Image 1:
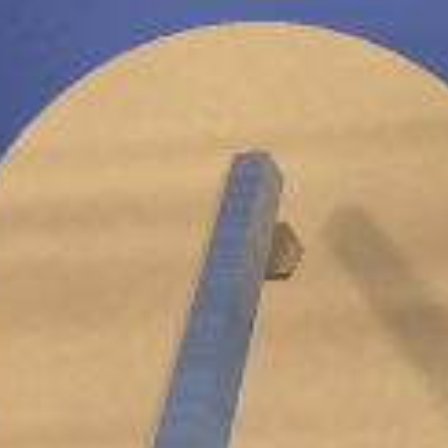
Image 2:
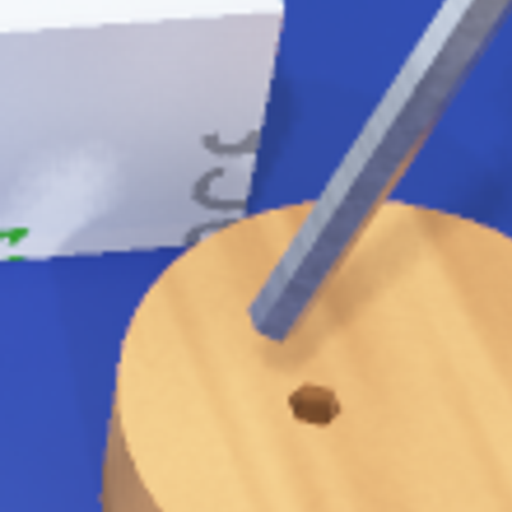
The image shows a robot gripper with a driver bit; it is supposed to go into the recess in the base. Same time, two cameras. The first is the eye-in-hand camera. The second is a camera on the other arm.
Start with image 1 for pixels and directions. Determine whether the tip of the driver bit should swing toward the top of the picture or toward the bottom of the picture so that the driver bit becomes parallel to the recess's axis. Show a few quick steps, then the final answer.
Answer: Tip at (253, 177)
30 mm back along its center line: (204, 372)
If it were straight, that would be at (236, 211)
The difference has a component of 163.5 px toward the bottom of the picture
At about 21.83 px/mm, that's 163.5 / 21.83 = 7.5 mm
Its back end leans asin(7.5 / 30) = 14° that way, so its tip points toward the top of the picture
=> Down
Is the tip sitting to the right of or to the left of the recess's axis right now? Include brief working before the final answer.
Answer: Tip at (253, 177), recess at (272, 251)
Gap along the axis ≈ 11.5 mm
Pushed straight in, it lands at (258, 168)
Its miss has a component of 14.2 px to the left
Scale that way ≈ 16.17 px/mm
Offset = 14.2 / 16.17 = 0.9 mm
=> Left
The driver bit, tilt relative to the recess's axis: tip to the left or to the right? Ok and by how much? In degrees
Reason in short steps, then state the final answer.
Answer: Tip at (253, 177)
30 mm back along its center line: (204, 372)
If it were straight, that would be at (236, 211)
The difference has a component of 31.0 px to the left
At about 21.38 px/mm, that's 31.0 / 21.38 = 1.4 mm
Its back end leans asin(1.4 / 30) = 3° that way, so its tip points to the right
=> Right, 3 degrees
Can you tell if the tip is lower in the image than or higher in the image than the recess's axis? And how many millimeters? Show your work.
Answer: Tip at (253, 177), recess at (272, 251)
Gap along the axis ≈ 11.5 mm
Pushed straight in, it lands at (258, 168)
Its miss has a component of 83.5 px toward the top of the picture
Scale that way ≈ 16.43 px/mm
Offset = 83.5 / 16.43 = 5.1 mm
=> Higher, 5.1 mm
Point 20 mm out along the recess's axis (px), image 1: (264, 280)
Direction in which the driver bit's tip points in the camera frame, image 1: [0.04, -0.08, 1.00]
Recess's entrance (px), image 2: (314, 404)
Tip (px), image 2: (271, 322)
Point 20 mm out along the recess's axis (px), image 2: (359, 223)
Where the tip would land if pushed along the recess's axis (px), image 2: (249, 423)
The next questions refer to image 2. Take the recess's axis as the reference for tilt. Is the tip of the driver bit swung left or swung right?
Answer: It's swung left.
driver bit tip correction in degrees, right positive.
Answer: 14
